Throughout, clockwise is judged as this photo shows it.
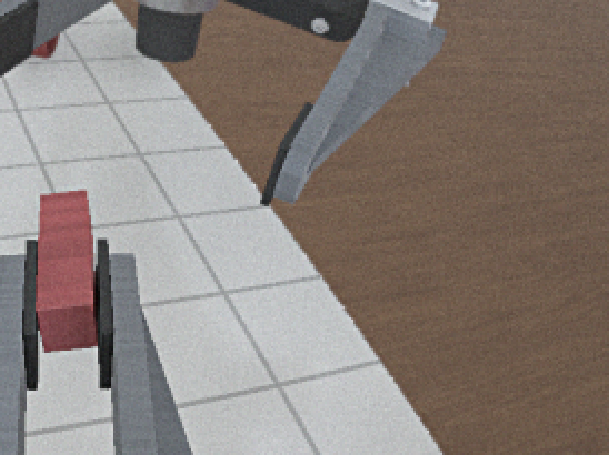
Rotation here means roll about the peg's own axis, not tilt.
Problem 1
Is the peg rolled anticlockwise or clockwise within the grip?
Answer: Anticlockwise
